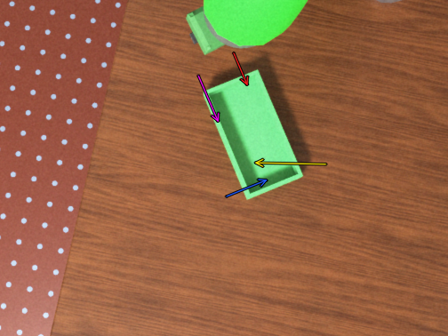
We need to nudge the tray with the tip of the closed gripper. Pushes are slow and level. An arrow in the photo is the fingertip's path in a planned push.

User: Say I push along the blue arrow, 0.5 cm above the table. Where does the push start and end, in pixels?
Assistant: From (226, 196) to (266, 180)

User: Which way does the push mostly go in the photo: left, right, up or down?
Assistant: right

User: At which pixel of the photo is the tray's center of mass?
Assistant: (252, 135)

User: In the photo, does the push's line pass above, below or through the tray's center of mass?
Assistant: Below it

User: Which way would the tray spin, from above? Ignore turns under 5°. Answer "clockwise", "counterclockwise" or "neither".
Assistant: counterclockwise
